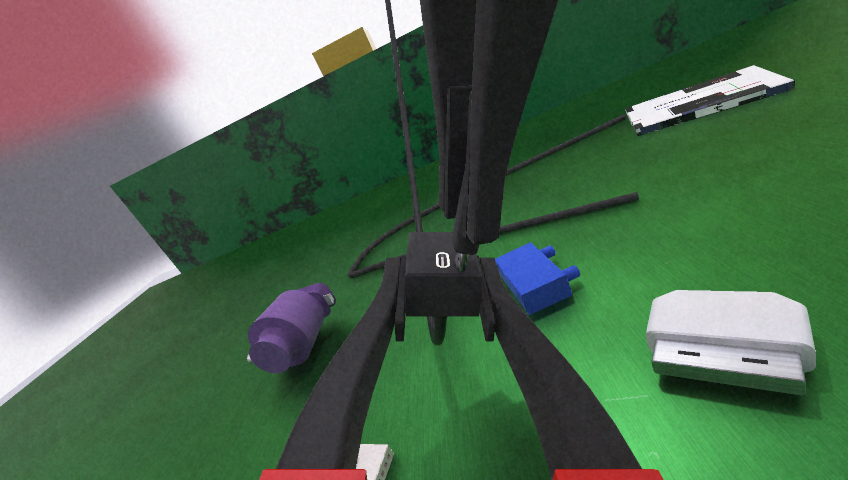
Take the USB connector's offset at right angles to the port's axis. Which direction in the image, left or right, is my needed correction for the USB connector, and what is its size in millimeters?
Left, 5.5 mm

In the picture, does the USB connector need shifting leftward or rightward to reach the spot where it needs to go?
It needs shifting leftward.

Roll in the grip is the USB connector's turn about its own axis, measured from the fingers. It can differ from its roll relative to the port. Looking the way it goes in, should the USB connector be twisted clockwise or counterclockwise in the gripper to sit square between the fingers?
It should be twisted counterclockwise in the gripper.

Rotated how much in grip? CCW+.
-14.7°

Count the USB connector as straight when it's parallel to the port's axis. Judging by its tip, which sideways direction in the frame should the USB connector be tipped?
Right

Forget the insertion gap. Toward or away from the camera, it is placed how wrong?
Too much toward the camera

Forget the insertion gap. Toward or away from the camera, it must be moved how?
Away from the camera

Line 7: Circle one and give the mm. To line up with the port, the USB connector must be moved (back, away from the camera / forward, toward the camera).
Back, away from the camera, 3.7 mm
